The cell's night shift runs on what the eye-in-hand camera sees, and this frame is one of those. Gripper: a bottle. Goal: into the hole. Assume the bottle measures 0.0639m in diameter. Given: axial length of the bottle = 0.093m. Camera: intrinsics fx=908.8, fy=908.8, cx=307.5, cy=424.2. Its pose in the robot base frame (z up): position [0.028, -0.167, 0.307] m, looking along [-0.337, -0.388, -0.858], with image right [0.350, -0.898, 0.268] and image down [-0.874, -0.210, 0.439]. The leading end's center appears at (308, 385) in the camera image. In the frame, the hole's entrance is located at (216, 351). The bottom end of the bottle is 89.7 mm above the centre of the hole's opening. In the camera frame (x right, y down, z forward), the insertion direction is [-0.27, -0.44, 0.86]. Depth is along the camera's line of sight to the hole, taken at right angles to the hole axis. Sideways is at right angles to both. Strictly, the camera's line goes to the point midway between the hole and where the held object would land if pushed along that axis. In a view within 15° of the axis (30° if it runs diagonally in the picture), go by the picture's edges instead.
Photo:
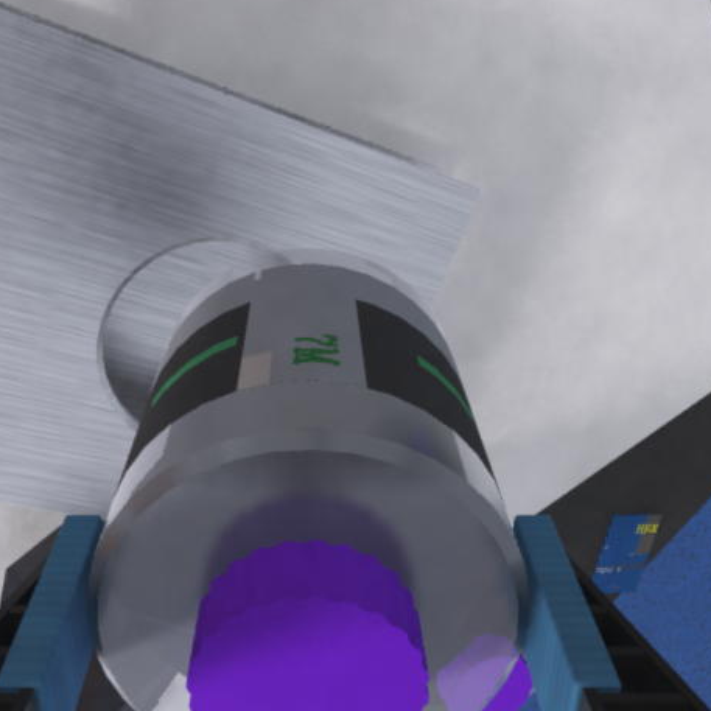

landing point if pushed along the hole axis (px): (229, 267)
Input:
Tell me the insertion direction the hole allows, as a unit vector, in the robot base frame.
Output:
[0.00, 0.00, -1.00]
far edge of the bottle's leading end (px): (360, 489)
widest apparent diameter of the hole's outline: 221 px
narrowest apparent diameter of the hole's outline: 202 px
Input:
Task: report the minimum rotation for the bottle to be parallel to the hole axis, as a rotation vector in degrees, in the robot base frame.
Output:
[14, 7, 0]
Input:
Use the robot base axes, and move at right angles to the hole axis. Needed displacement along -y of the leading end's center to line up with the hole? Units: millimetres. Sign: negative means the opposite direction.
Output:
4.8
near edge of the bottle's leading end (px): (248, 267)
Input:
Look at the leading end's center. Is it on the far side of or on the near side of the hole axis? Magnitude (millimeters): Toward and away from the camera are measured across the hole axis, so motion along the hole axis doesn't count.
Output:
22.1 mm to the near side
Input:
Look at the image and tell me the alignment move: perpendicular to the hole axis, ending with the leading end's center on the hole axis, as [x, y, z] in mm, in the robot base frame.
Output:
[-27.2, -4.8, 0.0]
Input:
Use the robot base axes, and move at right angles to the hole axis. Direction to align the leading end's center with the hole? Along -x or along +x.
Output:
-x
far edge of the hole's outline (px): (264, 434)
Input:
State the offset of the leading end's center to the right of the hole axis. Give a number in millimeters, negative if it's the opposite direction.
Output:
16.5
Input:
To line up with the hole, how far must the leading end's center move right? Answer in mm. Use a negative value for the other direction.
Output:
-16.5
